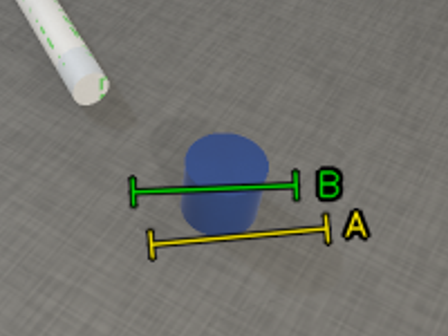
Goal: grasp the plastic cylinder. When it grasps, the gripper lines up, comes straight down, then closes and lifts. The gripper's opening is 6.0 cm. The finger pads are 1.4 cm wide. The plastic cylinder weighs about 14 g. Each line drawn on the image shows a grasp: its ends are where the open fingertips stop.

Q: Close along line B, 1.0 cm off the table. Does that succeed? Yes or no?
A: Yes
